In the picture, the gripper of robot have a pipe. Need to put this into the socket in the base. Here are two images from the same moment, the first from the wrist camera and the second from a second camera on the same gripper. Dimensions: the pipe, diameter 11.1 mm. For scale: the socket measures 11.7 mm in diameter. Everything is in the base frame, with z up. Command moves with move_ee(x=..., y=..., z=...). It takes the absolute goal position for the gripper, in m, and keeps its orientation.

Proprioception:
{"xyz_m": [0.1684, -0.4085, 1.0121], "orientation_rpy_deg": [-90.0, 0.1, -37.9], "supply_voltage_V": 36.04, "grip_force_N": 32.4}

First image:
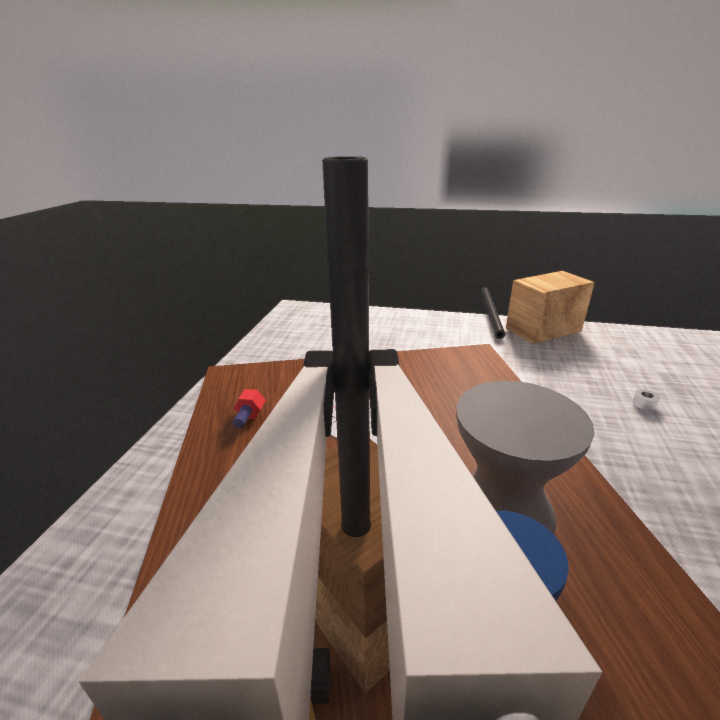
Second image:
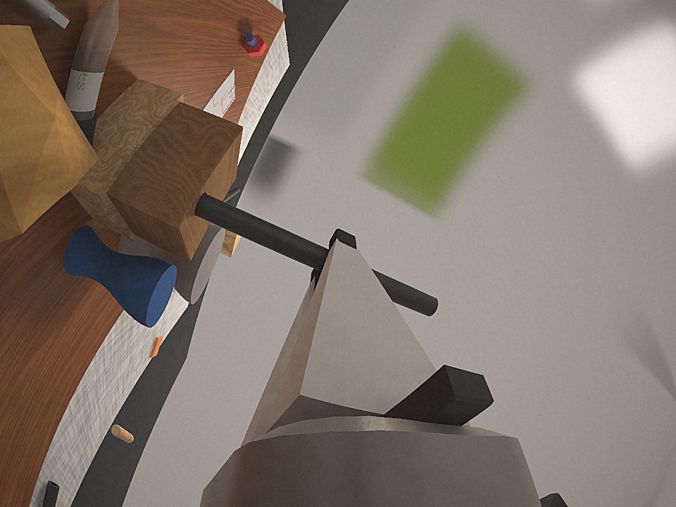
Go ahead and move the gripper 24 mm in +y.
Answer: move_ee(x=0.1684, y=-0.3845, z=1.0121)
